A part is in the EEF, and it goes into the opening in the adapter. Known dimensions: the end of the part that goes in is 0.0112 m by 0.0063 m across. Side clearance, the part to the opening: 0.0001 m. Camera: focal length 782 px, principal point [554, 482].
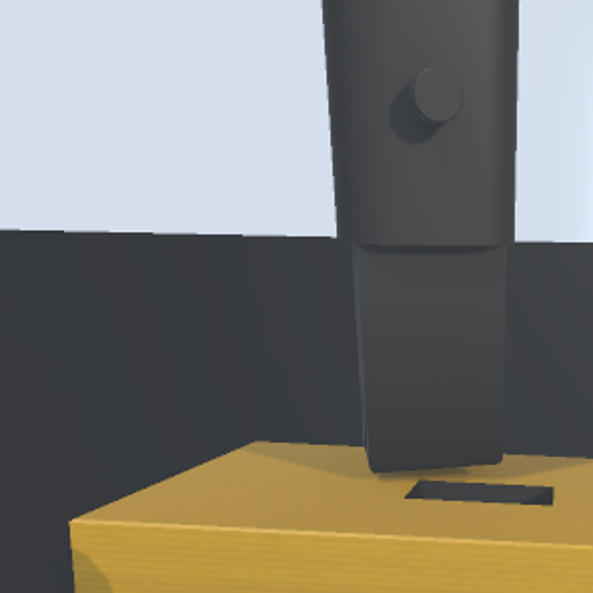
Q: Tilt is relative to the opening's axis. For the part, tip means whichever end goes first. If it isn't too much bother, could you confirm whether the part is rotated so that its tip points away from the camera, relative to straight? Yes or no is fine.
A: Yes

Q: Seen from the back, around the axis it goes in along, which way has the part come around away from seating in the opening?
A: Counterclockwise

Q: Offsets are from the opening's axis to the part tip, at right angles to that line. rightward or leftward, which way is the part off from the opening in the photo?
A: leftward

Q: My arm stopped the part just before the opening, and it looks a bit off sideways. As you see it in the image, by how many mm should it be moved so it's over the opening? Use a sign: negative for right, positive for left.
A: -4.3 mm

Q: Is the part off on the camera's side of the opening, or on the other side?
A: the other side

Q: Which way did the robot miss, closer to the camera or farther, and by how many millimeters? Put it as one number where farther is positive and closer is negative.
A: +6.4 mm

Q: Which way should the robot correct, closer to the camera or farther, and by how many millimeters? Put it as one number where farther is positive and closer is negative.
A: -6.4 mm

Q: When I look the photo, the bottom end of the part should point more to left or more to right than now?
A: left

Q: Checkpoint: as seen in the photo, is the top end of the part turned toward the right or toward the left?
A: left
